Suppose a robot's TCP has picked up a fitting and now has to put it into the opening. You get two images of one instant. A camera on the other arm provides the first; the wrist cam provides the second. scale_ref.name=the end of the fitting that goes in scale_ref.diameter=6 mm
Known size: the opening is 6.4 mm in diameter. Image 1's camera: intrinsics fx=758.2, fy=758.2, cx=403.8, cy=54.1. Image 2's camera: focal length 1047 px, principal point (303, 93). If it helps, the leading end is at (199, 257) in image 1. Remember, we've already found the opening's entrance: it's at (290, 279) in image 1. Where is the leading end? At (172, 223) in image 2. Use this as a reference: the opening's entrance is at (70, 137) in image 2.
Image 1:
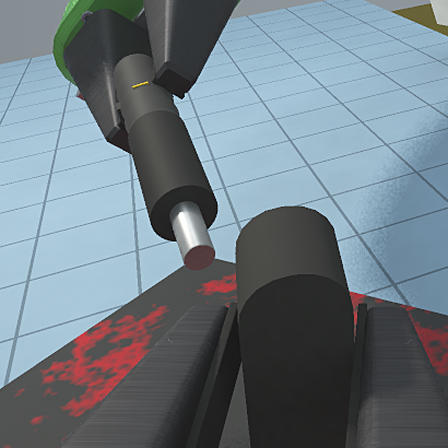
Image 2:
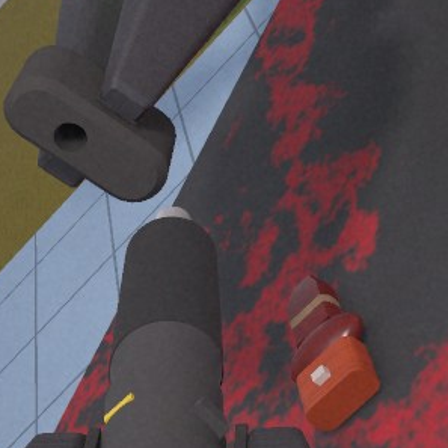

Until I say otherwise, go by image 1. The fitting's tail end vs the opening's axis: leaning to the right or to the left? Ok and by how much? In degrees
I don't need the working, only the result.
13 degrees left
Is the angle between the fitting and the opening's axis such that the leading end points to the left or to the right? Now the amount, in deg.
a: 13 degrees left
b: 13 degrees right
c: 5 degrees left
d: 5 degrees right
b
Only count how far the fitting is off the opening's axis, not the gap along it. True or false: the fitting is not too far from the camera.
False
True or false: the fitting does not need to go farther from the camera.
True
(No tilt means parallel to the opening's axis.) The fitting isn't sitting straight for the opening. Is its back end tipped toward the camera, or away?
Toward
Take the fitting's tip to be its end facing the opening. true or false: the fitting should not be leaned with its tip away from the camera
true
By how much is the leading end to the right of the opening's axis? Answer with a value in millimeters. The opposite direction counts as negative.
-14.4
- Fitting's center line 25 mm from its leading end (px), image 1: (175, 186)
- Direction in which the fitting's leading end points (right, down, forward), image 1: [0.43, 0.40, -0.81]
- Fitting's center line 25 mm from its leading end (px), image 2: (170, 289)
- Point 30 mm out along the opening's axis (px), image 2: (34, 225)
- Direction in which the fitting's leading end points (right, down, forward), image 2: [-0.10, -0.25, 0.96]
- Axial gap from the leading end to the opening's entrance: 31.0 mm
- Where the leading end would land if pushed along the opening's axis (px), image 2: (190, 133)
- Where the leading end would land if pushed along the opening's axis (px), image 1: (196, 384)
